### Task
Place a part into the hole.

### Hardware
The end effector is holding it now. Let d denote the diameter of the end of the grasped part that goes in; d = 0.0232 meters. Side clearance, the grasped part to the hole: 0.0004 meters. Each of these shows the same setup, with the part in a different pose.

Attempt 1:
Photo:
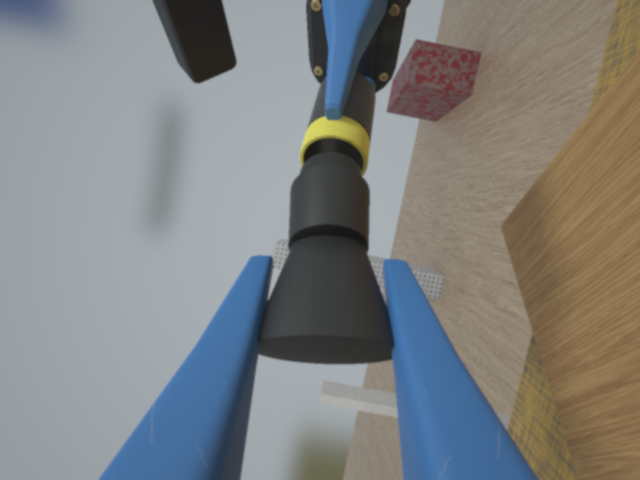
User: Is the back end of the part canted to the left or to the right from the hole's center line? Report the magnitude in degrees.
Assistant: Right, 7.2°
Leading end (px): [330, 174]
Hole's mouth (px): [333, 162]

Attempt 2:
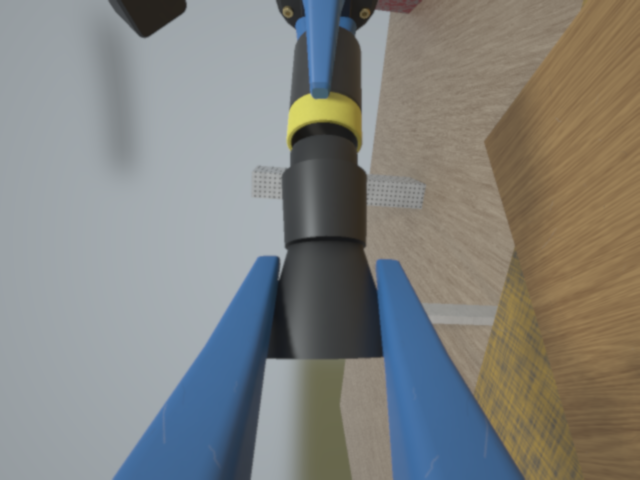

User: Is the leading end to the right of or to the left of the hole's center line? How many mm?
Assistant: Left, 0.1 mm

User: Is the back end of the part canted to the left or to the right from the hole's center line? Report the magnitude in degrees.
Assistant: Right, 2.9°
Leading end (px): [323, 152]
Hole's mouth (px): [324, 144]

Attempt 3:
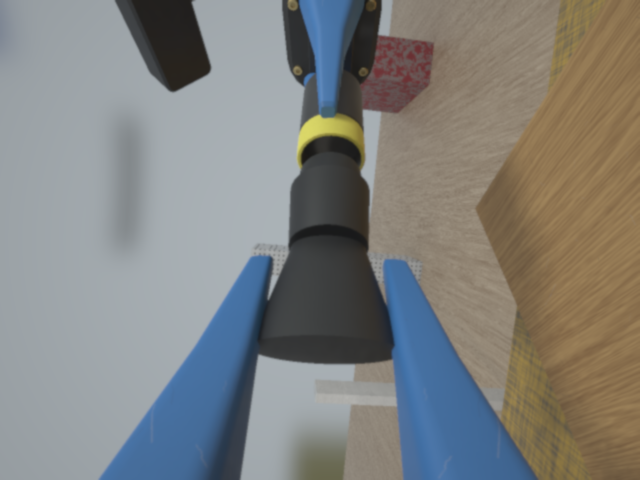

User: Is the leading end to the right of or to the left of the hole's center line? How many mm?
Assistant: 0.0 mm

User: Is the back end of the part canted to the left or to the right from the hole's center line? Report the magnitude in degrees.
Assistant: 0.0°
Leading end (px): [330, 174]
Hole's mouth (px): [330, 160]

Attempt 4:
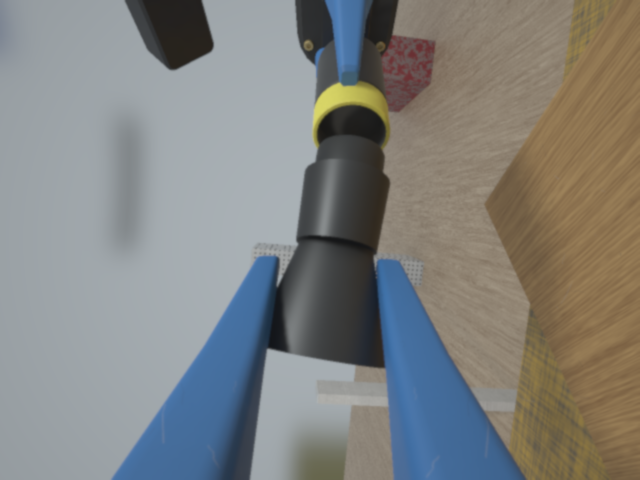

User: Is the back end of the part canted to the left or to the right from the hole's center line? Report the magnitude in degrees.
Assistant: Left, 9.4°
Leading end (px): [351, 152]
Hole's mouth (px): [351, 135]

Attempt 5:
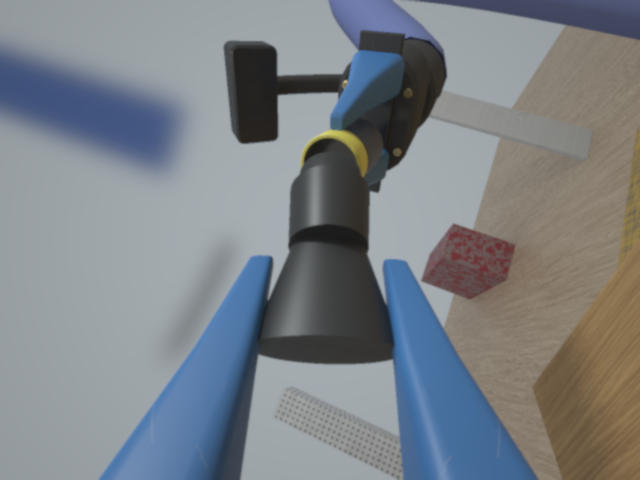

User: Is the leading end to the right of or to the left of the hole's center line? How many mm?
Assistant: Right, 5.0 mm

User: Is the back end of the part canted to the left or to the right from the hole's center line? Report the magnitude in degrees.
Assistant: Right, 16.3°
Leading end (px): [330, 174]
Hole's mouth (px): [329, 167]

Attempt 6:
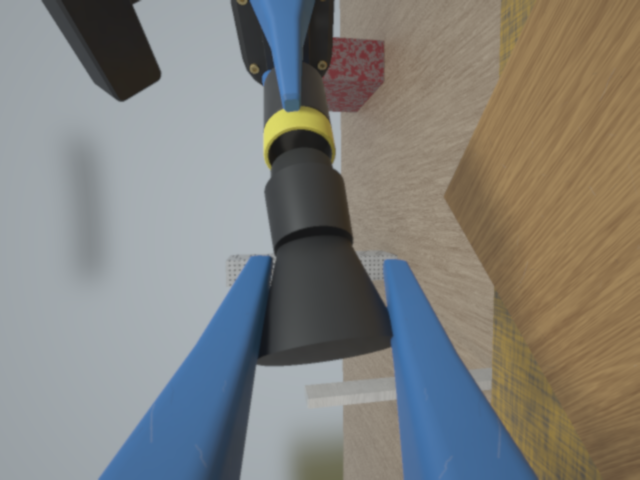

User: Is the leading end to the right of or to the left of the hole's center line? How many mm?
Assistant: 0.0 mm

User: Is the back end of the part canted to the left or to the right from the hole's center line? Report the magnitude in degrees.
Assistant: Right, 2.8°
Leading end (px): [301, 169]
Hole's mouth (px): [300, 156]

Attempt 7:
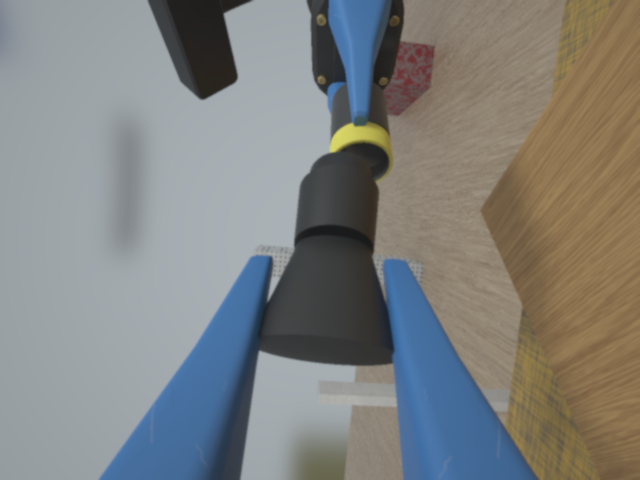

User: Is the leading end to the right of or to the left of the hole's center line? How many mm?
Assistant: Left, 8.2 mm

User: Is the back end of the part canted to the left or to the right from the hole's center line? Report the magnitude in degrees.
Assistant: Left, 3.9°
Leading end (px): [340, 174]
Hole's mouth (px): [361, 165]

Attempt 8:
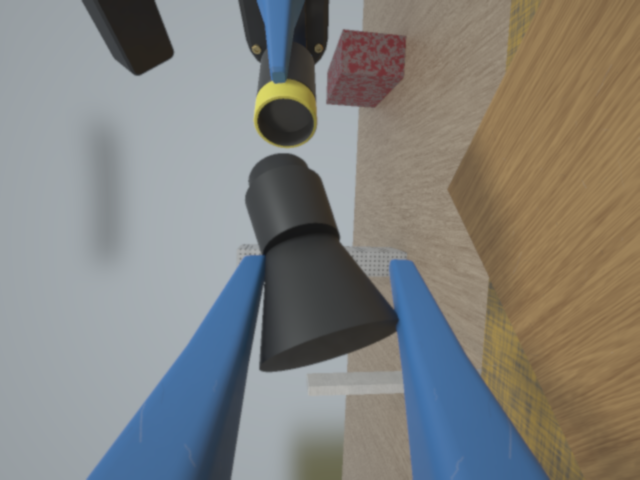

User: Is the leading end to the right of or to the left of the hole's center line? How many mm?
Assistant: Left, 1.9 mm

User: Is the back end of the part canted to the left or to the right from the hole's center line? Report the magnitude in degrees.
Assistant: Right, 15.0°
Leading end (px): [278, 175]
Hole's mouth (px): [285, 124]
